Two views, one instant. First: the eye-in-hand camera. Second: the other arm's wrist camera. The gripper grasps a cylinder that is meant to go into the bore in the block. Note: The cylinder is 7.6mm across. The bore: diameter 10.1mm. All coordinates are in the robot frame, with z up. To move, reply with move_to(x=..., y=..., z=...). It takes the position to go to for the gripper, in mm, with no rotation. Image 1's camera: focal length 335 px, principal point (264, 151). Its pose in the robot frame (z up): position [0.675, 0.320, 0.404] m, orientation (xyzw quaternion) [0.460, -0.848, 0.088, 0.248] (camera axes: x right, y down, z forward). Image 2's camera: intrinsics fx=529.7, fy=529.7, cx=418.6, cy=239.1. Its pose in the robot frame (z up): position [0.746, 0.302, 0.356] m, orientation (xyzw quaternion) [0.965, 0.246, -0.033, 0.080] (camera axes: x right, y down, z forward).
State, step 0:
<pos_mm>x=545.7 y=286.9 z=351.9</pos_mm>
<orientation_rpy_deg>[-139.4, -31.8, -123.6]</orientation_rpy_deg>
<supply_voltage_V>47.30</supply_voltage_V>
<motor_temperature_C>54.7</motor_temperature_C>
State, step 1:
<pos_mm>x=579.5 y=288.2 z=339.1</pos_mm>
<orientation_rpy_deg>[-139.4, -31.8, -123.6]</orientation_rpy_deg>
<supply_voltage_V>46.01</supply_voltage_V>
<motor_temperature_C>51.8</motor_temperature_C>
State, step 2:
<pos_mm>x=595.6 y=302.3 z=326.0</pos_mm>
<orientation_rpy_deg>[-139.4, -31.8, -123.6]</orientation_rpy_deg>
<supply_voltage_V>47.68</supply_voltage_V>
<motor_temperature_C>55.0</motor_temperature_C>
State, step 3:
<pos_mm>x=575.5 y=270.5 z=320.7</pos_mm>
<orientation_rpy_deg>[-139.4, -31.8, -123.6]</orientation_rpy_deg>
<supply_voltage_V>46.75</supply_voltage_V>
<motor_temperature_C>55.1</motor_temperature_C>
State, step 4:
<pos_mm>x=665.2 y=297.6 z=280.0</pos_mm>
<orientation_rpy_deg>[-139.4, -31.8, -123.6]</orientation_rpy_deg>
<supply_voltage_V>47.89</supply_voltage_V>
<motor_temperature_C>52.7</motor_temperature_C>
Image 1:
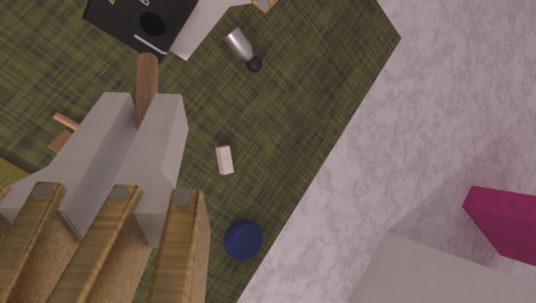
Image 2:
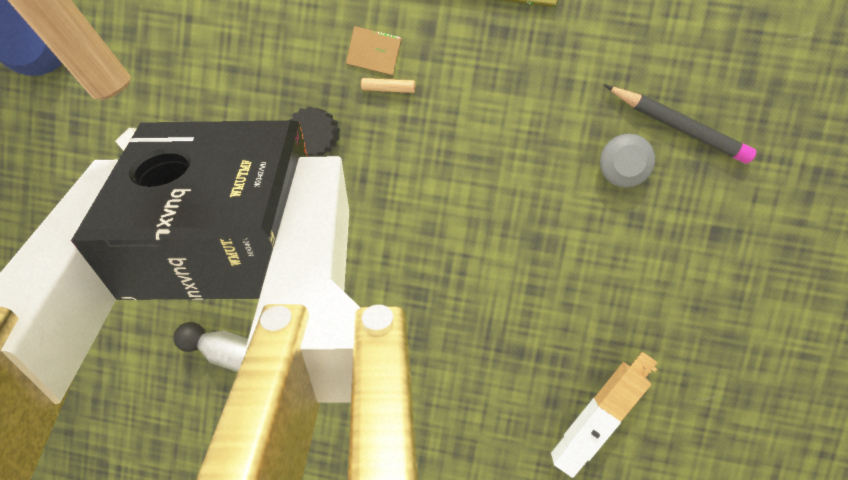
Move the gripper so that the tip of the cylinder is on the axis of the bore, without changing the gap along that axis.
move_to(x=671.6, y=297.0, z=283.8)
